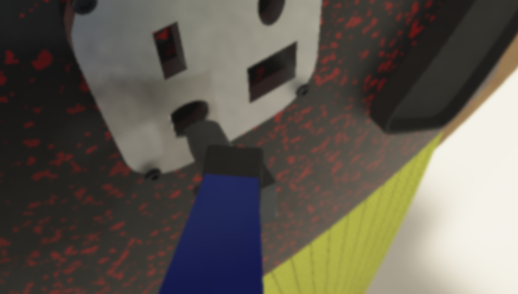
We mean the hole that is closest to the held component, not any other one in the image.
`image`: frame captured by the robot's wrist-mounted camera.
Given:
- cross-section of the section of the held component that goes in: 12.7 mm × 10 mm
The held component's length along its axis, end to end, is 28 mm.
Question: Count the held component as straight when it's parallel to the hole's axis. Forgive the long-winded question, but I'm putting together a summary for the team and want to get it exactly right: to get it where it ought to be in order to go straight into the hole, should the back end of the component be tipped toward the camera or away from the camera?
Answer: Away

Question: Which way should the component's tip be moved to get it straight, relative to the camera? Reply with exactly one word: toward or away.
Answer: toward

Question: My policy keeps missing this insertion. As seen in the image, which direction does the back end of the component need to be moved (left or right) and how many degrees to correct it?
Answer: Right, 6 degrees
